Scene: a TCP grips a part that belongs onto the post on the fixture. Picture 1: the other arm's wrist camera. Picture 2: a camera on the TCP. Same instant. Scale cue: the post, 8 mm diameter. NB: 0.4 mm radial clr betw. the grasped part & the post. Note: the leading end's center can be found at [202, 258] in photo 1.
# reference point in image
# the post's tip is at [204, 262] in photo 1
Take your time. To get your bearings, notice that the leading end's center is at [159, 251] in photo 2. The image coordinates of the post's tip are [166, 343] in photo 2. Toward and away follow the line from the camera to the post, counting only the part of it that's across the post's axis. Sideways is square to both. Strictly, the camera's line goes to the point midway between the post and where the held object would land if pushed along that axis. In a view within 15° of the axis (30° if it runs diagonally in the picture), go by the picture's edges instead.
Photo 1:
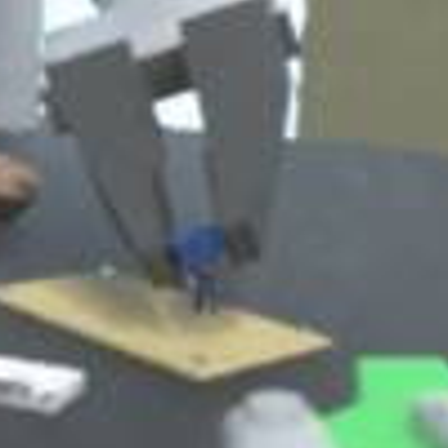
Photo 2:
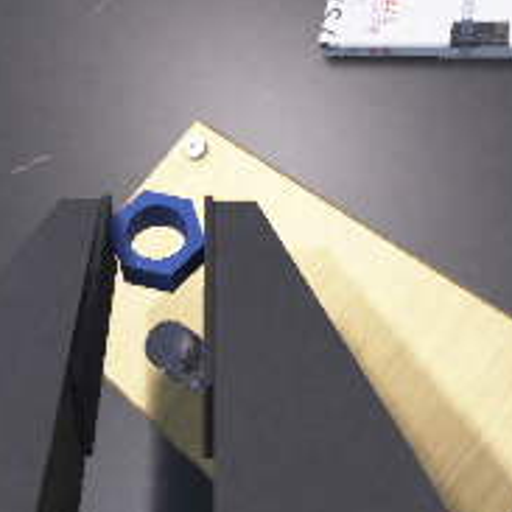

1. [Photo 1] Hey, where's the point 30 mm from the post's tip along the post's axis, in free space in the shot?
[210, 153]

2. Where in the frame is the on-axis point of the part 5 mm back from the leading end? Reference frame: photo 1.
[196, 240]

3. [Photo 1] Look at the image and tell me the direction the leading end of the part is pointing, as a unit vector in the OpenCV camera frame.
[0.32, 0.93, 0.17]

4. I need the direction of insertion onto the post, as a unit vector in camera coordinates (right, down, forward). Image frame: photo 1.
[-0.05, 0.98, 0.18]

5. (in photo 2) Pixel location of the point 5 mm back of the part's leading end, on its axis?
[157, 236]

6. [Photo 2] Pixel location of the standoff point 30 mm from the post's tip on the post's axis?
[65, 269]

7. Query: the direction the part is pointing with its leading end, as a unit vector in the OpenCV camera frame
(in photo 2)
[0.00, 0.58, 0.82]

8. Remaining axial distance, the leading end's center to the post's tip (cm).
0.39 cm

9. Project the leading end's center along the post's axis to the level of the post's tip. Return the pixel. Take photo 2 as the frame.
[169, 261]

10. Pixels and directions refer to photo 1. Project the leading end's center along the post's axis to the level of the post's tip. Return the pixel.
[201, 273]

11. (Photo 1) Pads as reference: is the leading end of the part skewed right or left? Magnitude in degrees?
Can't tell exactly from this view: somewhere between 23.0° left and 17.0° right. I'd look again from closer, or from another side.

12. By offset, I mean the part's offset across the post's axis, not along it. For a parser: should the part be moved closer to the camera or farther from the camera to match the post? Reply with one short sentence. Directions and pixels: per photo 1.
It should be moved farther from the camera.
